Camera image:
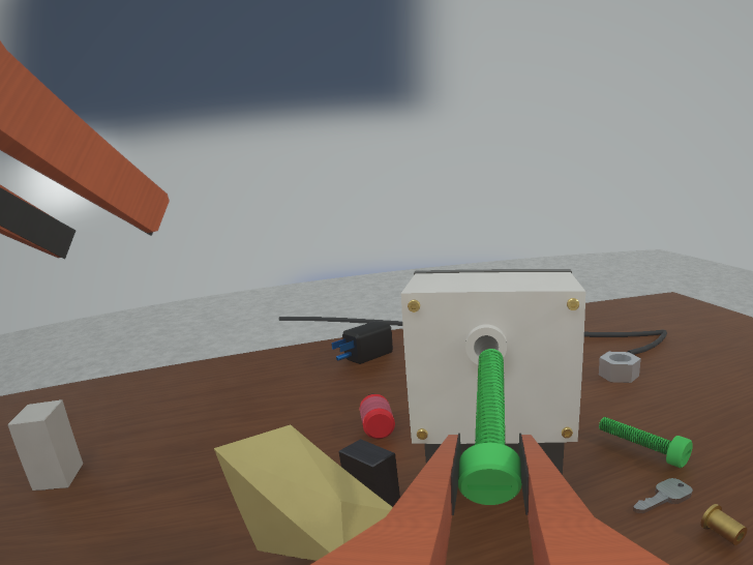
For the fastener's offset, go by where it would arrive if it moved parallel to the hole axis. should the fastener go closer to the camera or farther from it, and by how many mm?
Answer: farther from the camera, 2.1 mm

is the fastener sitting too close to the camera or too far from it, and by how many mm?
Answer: too close to the camera, 2.1 mm

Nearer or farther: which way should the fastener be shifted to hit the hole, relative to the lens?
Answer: Farther

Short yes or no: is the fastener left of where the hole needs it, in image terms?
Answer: No

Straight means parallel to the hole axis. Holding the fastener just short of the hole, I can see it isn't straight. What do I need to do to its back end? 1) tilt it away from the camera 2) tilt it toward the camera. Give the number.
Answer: 2
